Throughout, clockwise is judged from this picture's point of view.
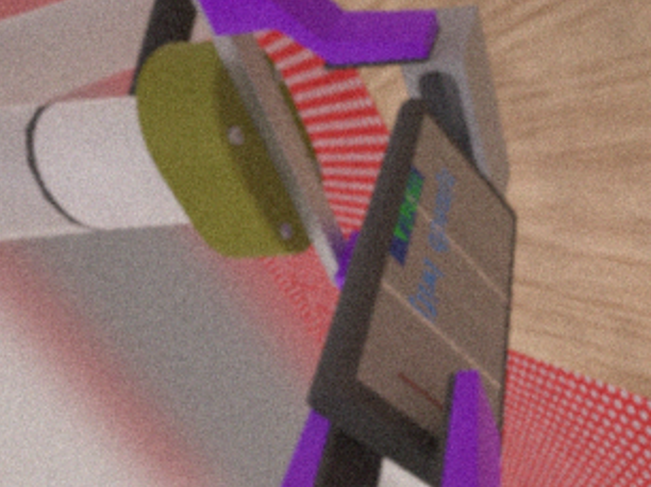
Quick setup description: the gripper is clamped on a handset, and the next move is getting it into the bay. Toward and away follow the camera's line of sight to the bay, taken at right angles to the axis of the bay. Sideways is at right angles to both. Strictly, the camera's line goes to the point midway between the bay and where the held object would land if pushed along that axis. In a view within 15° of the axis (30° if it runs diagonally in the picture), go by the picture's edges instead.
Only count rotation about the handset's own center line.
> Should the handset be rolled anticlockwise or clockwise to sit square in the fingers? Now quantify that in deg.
Clockwise, 26°
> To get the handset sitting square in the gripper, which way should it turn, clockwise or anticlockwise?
Clockwise
